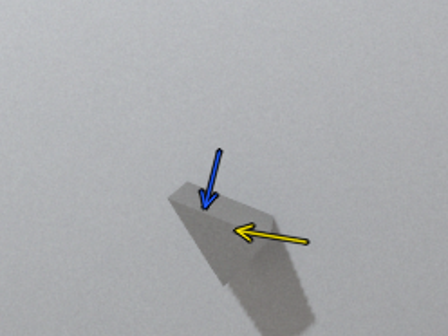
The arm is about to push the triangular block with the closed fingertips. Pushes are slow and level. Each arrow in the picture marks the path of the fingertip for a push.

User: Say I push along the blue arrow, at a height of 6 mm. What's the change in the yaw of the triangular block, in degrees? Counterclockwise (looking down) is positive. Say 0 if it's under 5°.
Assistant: 32
